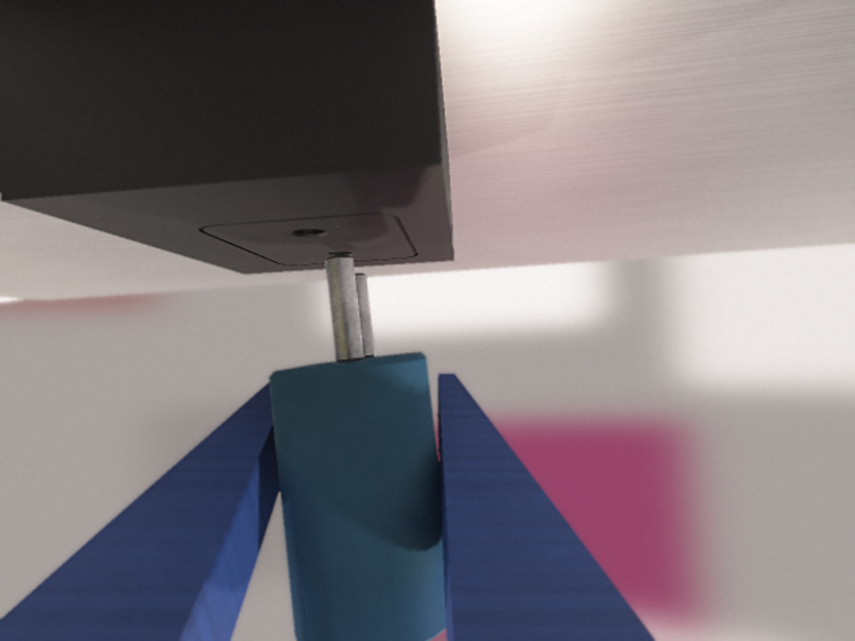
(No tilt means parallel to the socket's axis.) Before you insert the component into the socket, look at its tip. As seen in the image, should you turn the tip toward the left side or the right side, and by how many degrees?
The right side, 4 degrees
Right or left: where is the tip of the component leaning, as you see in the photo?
left
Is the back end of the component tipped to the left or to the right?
right
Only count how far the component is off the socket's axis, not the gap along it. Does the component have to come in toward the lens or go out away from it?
out
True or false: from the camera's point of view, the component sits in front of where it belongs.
True
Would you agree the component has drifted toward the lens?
Yes
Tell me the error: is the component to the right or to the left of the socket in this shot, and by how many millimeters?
To the right, 3.5 millimeters
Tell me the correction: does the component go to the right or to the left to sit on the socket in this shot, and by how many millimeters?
To the left, 3.5 millimeters
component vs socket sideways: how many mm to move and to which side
3.5 mm, left
